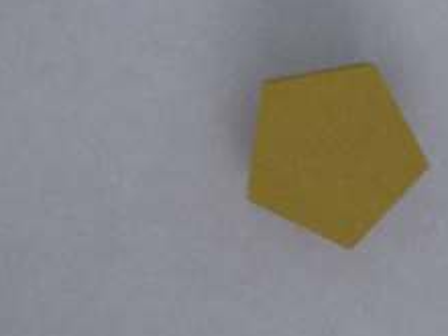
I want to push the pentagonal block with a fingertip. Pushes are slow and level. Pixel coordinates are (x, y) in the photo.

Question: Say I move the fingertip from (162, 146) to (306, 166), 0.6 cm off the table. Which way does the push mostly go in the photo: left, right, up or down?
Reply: right

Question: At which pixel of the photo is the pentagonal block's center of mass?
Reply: (329, 146)

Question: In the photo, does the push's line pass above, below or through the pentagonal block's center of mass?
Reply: Below it

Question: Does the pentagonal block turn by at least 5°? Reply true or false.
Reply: true
